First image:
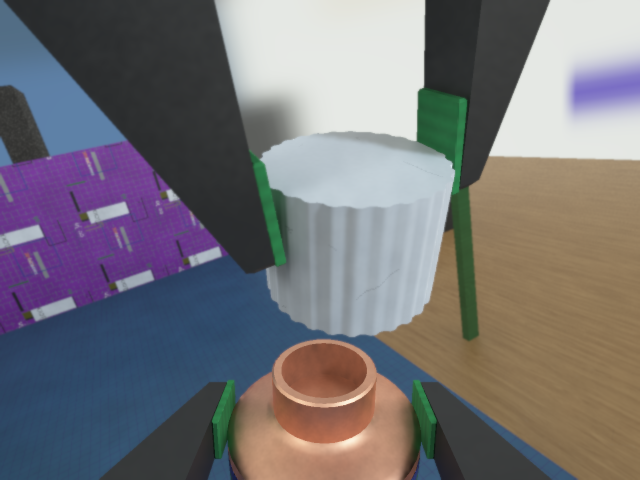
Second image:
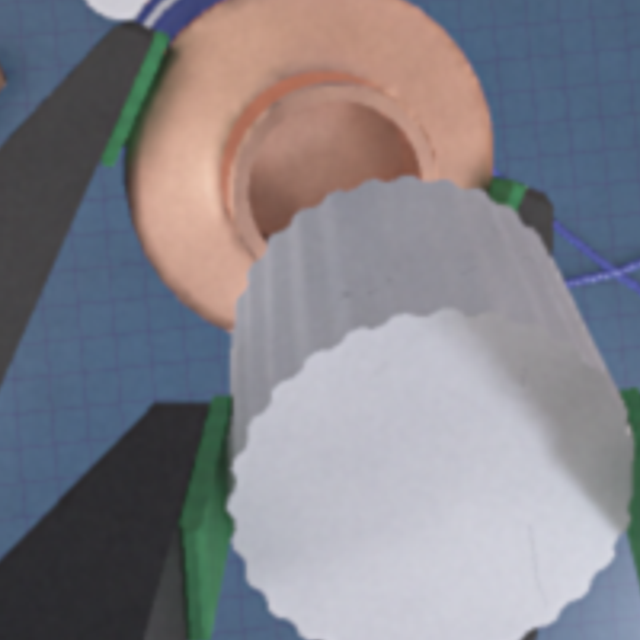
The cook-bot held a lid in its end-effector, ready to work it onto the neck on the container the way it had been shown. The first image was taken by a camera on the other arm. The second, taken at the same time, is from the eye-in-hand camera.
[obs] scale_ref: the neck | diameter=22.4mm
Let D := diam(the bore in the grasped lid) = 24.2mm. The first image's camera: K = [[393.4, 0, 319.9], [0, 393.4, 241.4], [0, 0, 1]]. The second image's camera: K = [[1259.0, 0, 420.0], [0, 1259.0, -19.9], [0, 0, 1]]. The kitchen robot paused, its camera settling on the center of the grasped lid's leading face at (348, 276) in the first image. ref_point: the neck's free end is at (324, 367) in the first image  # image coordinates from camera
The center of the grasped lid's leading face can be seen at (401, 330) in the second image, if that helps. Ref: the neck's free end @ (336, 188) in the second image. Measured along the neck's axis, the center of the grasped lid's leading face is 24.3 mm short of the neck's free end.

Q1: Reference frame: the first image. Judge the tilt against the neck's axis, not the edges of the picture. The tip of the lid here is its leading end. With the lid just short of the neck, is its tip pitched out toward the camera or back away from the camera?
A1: Back away from the camera
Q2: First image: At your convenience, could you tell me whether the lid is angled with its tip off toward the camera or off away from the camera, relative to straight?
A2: Away
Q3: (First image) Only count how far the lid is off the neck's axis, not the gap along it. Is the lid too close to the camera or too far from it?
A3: Too close
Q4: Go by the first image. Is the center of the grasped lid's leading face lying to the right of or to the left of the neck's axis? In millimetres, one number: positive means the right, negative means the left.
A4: 4.5
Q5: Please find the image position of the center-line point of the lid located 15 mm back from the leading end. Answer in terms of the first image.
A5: (352, 201)
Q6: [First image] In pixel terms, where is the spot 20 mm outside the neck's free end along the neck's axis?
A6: (324, 283)
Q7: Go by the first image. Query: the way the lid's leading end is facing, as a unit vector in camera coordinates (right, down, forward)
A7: [0.00, 0.83, 0.55]
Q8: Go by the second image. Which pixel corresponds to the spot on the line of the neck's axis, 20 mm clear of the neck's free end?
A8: (375, 233)
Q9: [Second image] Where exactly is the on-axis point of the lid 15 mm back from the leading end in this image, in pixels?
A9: (424, 436)
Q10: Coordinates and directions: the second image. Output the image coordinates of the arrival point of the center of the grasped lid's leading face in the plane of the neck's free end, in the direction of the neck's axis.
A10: (349, 258)
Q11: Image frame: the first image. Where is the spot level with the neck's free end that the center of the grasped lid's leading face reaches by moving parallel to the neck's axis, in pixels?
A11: (345, 387)
